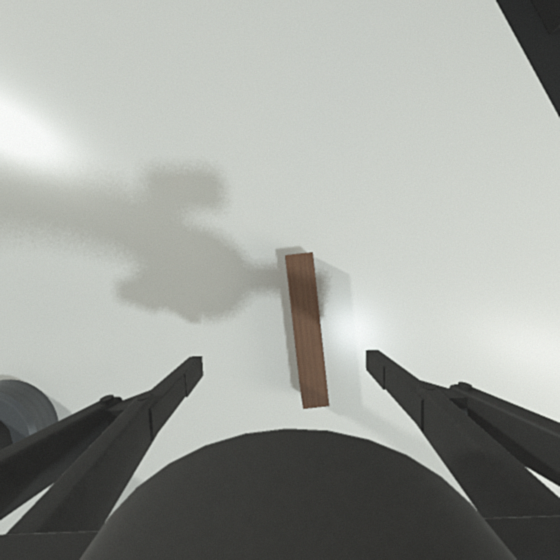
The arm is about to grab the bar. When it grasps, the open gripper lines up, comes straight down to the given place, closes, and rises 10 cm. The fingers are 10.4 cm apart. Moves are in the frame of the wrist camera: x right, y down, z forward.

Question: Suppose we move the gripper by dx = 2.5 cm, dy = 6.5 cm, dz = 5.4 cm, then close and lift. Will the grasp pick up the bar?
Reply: No.
